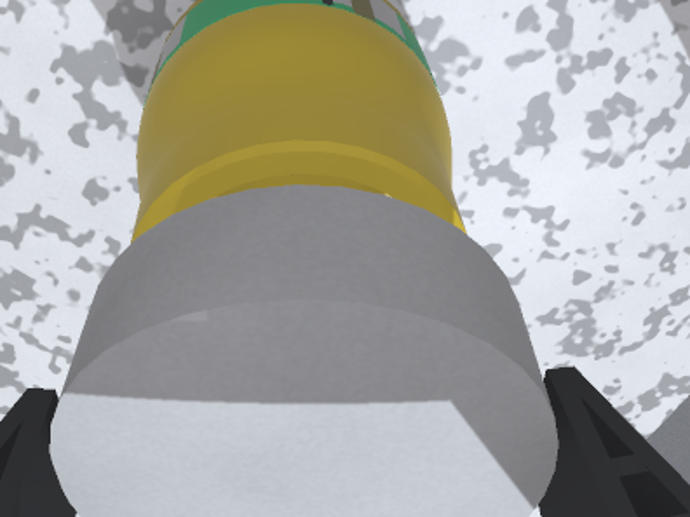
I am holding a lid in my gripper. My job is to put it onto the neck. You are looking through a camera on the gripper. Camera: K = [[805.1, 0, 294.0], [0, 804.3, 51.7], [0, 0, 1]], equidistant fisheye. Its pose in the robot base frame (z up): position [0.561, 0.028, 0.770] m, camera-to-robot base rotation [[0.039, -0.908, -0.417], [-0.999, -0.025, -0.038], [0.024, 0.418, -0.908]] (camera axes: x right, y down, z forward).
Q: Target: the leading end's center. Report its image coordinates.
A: (304, 367)
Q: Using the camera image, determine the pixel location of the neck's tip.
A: (300, 292)
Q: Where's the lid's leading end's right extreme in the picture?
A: (521, 355)
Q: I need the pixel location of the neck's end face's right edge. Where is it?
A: (465, 281)
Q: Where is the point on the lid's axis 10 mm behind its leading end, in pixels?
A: (304, 423)
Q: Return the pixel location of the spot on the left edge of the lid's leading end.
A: (90, 363)
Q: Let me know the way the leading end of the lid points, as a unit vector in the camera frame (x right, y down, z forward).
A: [0.02, -0.39, 0.92]
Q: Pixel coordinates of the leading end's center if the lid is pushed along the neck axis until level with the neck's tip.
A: (300, 267)
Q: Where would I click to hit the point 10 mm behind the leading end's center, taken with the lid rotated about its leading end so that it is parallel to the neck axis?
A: (307, 425)
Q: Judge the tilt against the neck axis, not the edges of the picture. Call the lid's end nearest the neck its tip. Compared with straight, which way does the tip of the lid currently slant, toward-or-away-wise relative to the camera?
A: Away from the camera
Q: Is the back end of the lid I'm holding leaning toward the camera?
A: Yes.
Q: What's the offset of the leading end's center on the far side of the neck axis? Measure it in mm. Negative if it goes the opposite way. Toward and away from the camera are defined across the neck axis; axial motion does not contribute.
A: -5.1
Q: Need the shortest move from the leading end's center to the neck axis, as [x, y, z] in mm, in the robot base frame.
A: [-5.1, -0.3, 0.0]
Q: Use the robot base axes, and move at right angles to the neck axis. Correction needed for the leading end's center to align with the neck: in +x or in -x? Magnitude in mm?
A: 5.1 mm -x
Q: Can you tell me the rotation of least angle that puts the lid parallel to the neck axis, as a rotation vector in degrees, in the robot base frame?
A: [2, -2, 0]
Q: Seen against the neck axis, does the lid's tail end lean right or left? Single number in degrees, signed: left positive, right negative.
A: 2.3
